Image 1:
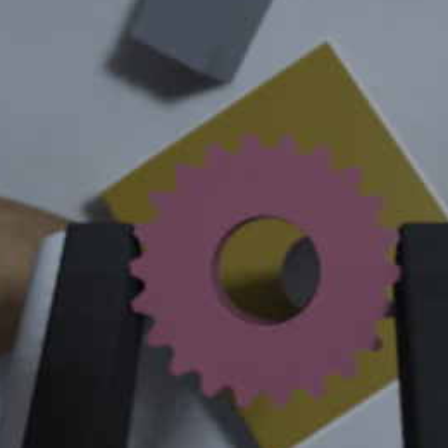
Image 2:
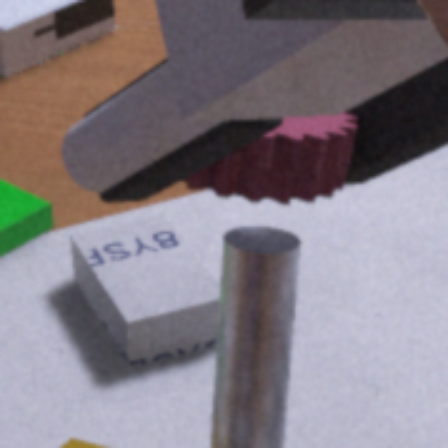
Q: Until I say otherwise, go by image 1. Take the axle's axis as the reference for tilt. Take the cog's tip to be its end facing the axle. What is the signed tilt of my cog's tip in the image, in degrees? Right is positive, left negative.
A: -5°
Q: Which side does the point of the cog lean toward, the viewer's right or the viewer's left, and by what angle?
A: The viewer's left, 5°
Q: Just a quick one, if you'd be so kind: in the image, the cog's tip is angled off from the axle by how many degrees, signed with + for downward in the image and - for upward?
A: -4°
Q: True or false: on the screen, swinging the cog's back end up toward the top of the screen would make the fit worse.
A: False
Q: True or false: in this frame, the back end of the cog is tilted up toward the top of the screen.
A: False
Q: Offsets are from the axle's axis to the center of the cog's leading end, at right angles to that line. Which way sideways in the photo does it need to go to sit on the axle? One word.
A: right
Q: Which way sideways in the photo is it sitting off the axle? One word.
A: left
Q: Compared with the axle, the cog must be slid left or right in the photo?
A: Right
